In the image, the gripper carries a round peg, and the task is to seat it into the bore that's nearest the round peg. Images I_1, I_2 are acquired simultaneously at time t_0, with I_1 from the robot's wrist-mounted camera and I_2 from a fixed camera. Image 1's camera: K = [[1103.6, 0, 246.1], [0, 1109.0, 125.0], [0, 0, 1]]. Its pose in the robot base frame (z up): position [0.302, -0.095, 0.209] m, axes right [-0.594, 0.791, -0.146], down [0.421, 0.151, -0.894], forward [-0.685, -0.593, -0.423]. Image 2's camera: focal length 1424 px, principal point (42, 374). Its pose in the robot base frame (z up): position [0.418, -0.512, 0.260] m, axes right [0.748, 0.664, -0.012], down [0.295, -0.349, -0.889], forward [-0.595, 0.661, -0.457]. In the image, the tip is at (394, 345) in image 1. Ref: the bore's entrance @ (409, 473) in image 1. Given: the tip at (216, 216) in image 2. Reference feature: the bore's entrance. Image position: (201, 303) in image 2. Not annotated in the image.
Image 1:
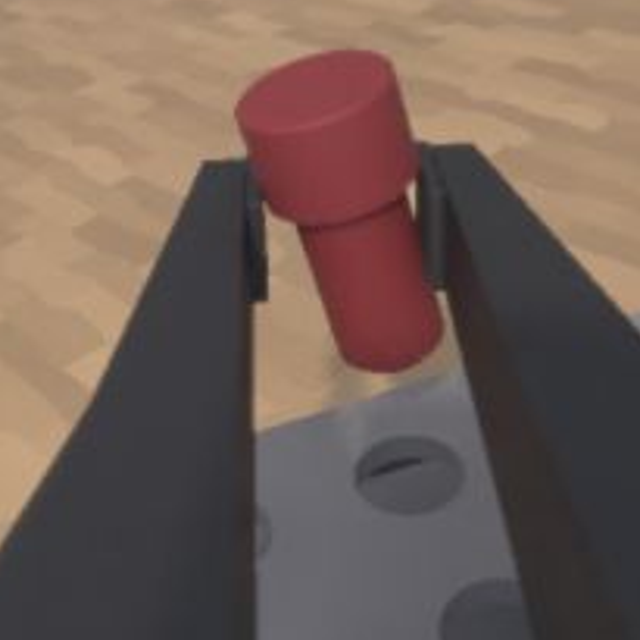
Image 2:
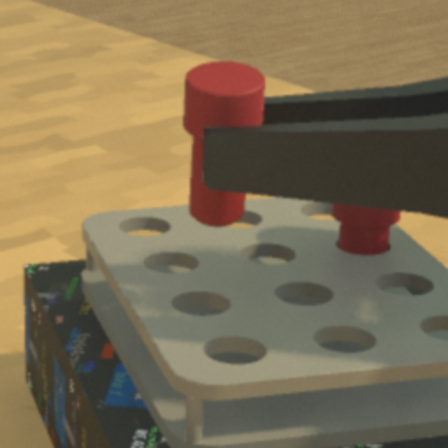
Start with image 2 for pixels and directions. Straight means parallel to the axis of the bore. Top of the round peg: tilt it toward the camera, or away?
Away
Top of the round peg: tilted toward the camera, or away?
Toward
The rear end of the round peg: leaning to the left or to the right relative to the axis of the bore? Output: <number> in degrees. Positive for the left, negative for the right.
-0.9
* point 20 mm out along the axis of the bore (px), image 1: (398, 378)
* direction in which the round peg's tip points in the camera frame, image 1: [0.30, 0.86, 0.42]
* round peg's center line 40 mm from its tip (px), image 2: (224, 95)
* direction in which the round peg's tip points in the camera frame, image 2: [0.02, 0.80, 0.59]
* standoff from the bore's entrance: 29.2 mm
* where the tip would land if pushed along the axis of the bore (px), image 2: (212, 304)
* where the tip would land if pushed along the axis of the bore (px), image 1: (409, 488)
